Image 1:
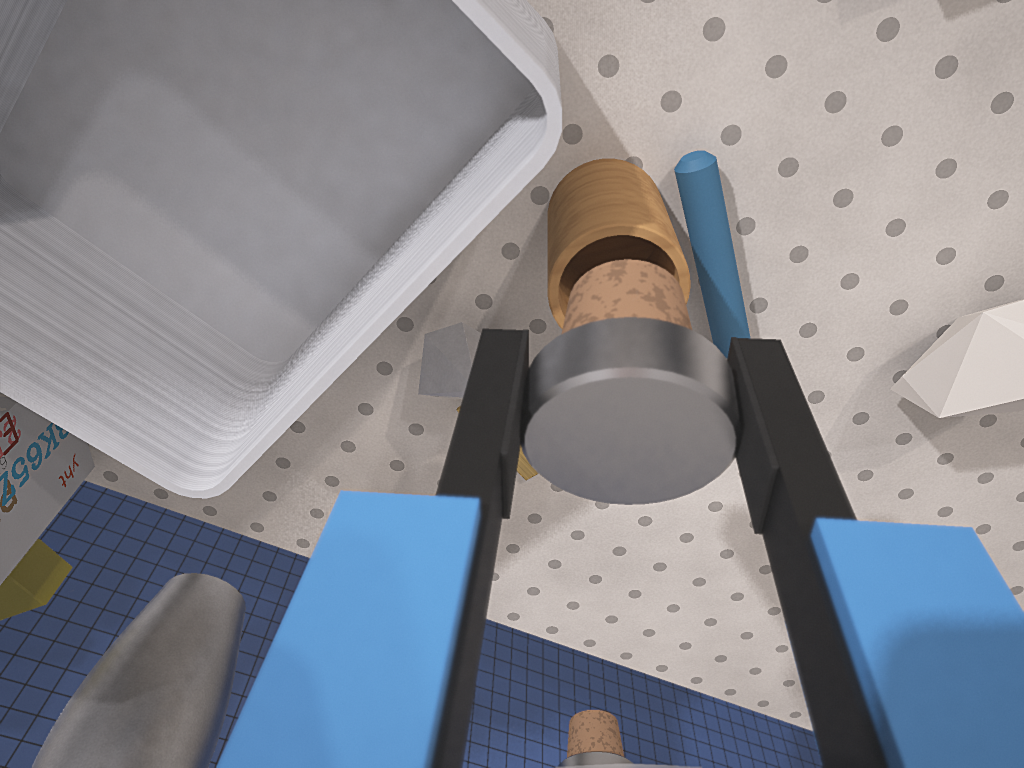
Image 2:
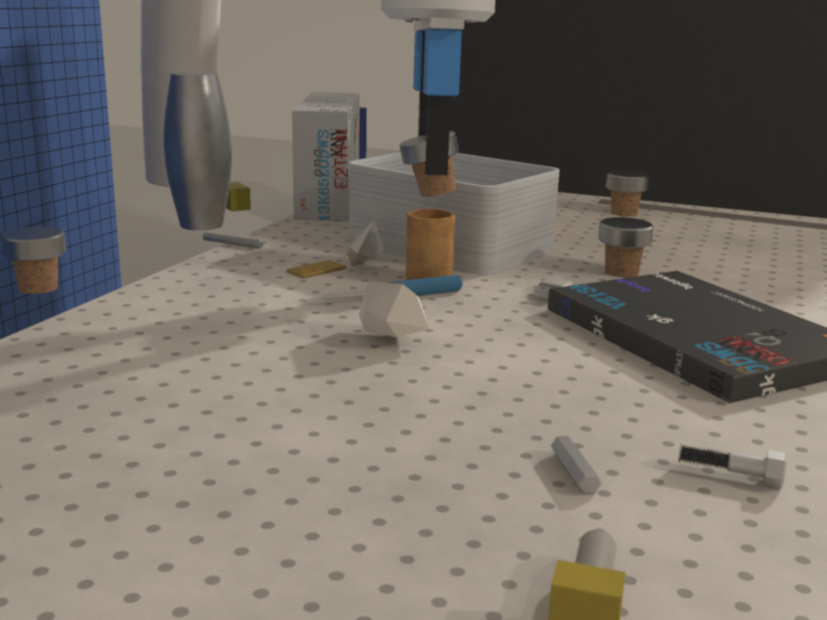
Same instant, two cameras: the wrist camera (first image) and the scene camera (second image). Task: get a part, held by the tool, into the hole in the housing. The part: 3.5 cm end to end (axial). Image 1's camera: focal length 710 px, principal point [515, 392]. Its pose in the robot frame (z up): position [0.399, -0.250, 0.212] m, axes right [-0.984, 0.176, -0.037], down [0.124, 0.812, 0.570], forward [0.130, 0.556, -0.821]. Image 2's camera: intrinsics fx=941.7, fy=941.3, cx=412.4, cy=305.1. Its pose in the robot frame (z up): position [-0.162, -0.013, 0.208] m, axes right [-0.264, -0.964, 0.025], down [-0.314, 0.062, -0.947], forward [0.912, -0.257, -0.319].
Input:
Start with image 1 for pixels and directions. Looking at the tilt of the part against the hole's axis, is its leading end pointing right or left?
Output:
right

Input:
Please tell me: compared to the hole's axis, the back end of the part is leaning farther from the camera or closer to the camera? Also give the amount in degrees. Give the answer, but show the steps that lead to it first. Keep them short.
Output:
Leading end at [625, 305]
30 mm back along its center line: [627, 425]
If it were straight, that would be at [642, 394]
The difference has a component of 31.8 px farther from the camera
At about 4.95 px/mm, that's 31.8 / 4.95 = 6.4 mm
Its back end leans asin(6.4 / 30) = 12° that way, so its leading end points closer to the camera
Answer: 12° farther

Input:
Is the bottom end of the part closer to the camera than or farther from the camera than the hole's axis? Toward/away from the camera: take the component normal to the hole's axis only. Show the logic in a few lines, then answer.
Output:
Image 1: leading end at [625, 305], hole at [618, 292]
Image 2: leading end at [438, 192], hole at [431, 214]
Let g be the gap along the axis, d the offset away from image 1's camera, and s the offset to the right in image 1
s ≈ 0.9 mm
In image 1 it looks 2.8 mm out along the axis: 0.46 g + 0.89 d - 0.01 s = 2.8
In image 2 it looks 13.8 mm out along the axis: 0.97 g - 0.08 d - 0.21 s = 13.8
Solving: g = 14.1 mm, d = -4.1 mm
Answer: closer
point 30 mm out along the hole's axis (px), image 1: [632, 368]
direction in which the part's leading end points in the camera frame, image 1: [0.09, -0.75, 0.66]
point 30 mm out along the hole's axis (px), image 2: [432, 166]
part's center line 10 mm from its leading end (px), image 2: [435, 176]
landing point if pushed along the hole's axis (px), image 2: [437, 214]
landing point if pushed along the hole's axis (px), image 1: [619, 274]

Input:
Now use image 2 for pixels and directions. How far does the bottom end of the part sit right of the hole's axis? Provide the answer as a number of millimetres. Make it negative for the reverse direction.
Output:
4.1
